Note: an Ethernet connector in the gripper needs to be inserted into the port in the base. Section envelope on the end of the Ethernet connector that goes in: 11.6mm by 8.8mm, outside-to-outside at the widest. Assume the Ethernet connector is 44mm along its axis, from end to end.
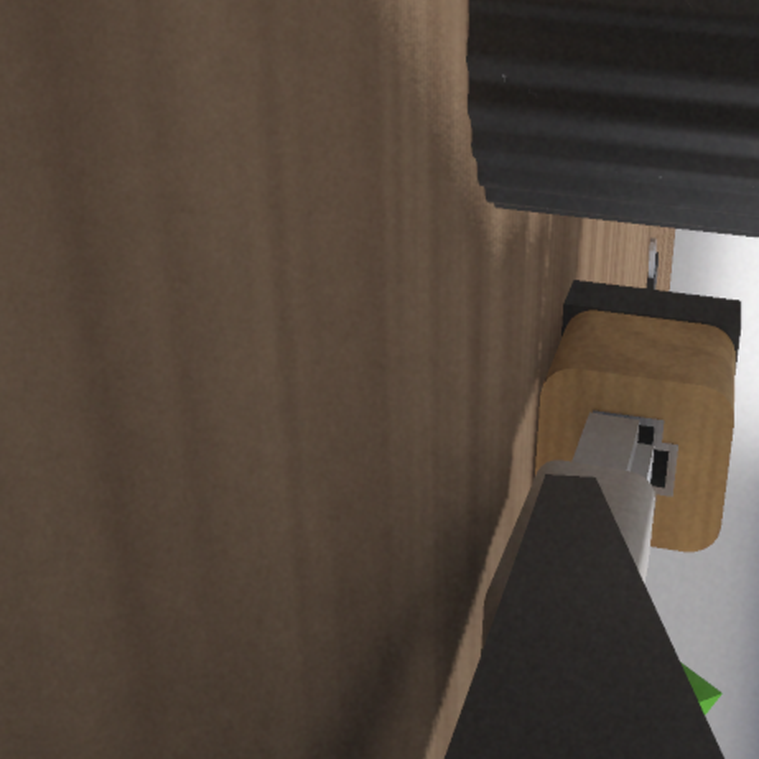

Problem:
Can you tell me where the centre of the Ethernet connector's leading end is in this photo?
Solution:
[611, 455]
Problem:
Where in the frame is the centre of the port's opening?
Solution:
[623, 463]
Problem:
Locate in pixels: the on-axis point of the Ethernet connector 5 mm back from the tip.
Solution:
[605, 474]
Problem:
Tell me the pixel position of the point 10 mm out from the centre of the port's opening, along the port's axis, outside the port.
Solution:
[615, 506]
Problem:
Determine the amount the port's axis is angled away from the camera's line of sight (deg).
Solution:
31.7°
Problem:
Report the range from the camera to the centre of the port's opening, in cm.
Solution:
14.2 cm
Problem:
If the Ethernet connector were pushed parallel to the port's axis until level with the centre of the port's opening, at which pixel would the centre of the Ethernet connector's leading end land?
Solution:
[612, 447]
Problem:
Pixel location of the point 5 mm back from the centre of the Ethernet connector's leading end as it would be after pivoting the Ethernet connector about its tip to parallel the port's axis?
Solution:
[606, 475]
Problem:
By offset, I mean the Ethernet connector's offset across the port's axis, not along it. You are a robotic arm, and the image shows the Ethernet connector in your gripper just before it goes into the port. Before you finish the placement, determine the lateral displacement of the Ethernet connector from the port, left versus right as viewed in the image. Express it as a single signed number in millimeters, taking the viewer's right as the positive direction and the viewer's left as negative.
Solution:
-1.9 mm
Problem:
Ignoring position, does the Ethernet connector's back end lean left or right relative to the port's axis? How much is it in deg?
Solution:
left, 1.9°
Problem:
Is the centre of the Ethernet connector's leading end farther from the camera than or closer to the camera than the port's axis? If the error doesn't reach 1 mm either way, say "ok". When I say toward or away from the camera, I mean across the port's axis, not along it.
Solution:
closer
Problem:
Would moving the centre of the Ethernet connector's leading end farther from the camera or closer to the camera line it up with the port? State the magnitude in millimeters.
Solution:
farther, 2.0 mm
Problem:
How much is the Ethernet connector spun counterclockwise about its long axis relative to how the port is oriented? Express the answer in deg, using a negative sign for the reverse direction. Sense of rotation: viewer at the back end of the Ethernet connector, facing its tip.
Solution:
0.0
